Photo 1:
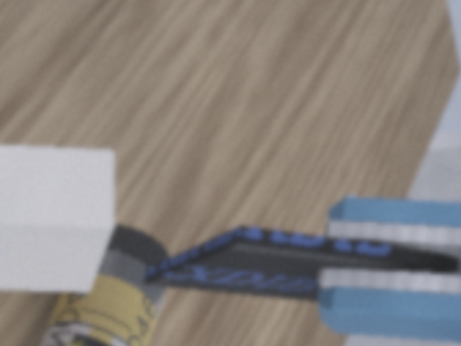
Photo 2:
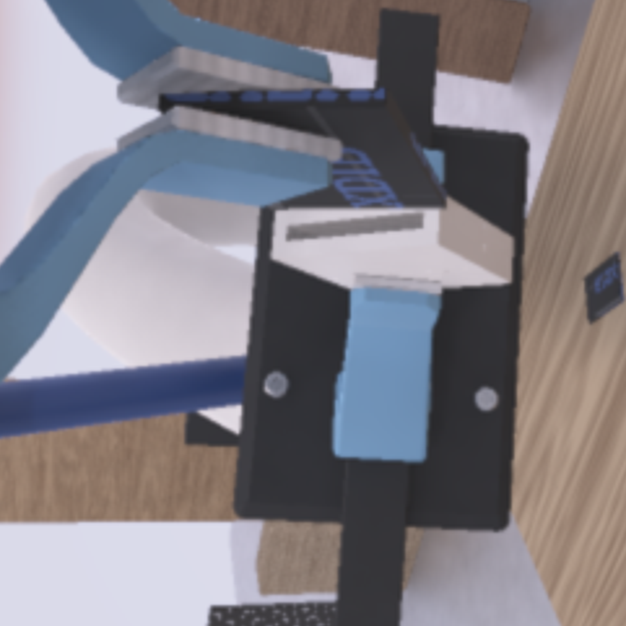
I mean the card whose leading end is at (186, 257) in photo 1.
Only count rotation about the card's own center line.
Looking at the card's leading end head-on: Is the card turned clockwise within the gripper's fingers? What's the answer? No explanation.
No
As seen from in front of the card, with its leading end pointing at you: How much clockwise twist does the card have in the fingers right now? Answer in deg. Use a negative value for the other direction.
-2
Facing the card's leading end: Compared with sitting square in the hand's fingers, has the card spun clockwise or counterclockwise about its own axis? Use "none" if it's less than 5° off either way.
none
